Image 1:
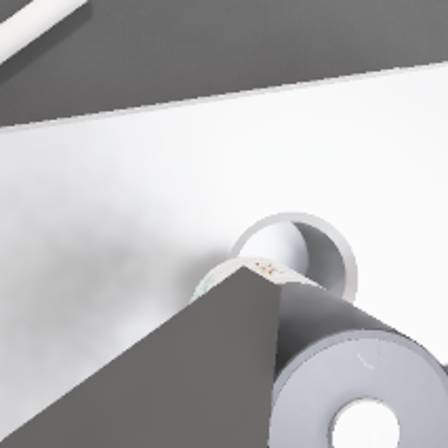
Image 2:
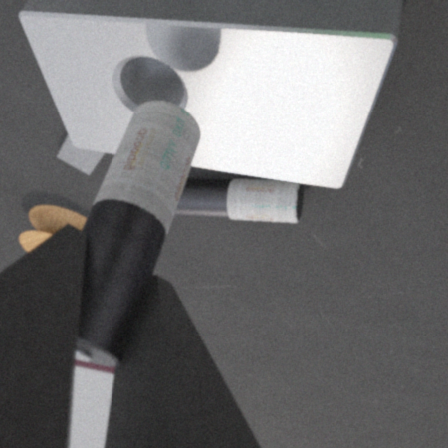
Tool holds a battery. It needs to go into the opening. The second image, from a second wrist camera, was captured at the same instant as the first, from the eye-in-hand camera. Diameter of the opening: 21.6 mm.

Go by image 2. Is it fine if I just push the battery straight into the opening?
No. Shift the battery 0.0092 m to the left and 0.0066 m further from the camera. Then slide it straight in.
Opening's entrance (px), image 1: (293, 280)
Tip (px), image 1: (251, 318)
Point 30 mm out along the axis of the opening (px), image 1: (330, 303)
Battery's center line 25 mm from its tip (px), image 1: (278, 346)
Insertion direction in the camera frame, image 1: [-0.32, -0.20, 0.93]
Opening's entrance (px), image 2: (150, 90)
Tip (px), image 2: (166, 127)
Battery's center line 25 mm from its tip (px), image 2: (139, 195)
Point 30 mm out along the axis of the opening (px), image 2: (118, 162)
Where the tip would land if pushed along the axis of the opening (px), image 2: (182, 88)
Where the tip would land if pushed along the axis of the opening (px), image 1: (237, 303)

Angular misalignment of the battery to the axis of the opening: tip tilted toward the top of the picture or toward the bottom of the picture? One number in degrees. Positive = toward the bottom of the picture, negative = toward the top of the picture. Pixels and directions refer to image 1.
0
